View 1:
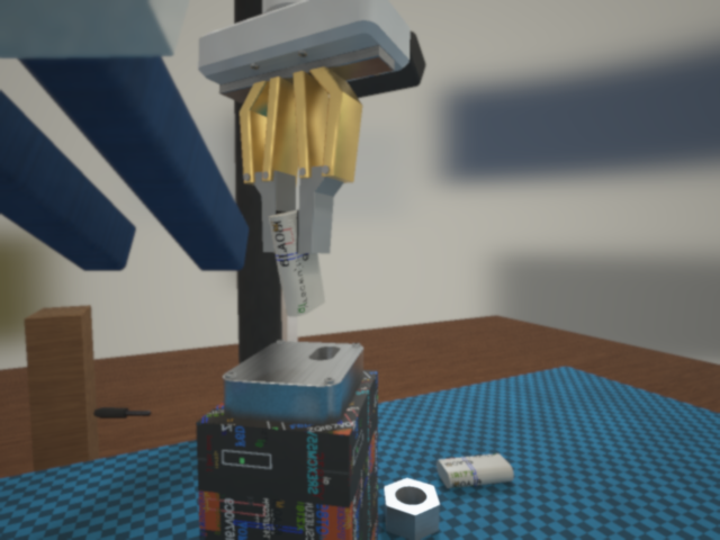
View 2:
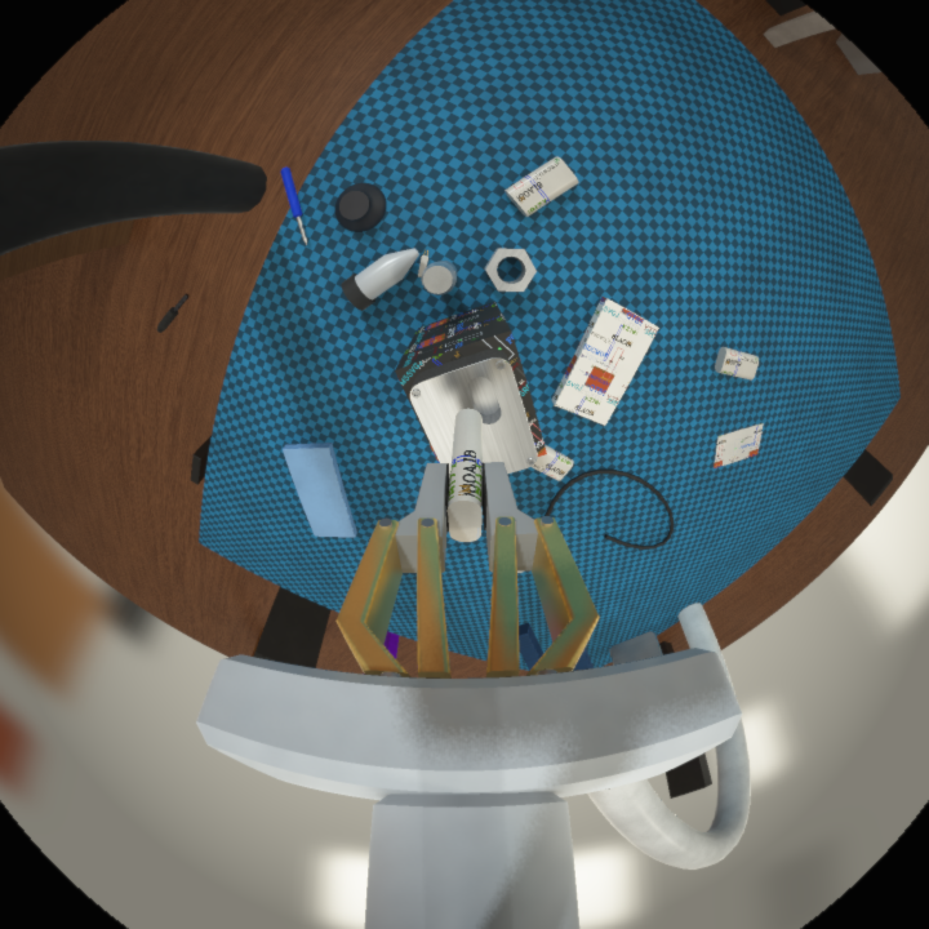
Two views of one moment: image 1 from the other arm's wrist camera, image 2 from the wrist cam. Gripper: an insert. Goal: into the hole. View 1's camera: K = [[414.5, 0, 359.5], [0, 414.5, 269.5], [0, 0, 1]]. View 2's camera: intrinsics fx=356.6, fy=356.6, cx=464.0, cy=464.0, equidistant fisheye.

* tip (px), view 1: (306, 307)
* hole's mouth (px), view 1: (325, 352)
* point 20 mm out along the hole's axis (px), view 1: (324, 321)
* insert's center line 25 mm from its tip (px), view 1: (300, 268)
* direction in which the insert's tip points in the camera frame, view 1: [0.14, 0.96, 0.23]
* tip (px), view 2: (468, 431)
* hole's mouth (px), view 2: (484, 401)
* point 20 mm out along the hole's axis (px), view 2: (486, 416)
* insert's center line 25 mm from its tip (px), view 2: (467, 465)
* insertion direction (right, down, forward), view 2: [0.00, -0.57, 0.82]
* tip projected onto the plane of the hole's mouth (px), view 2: (468, 408)
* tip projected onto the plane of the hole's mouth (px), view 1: (307, 352)
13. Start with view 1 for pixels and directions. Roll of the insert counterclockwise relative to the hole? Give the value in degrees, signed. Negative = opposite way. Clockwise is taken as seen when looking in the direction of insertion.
-19
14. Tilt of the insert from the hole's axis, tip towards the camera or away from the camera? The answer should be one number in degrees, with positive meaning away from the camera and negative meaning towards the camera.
8
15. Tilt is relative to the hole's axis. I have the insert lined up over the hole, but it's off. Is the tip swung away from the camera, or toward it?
Away from the camera.
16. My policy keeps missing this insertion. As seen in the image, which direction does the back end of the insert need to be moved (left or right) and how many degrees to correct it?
Right, 8 degrees
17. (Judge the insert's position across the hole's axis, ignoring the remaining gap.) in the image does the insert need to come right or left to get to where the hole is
right
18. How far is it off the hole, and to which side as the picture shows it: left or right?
10.9 mm to the left
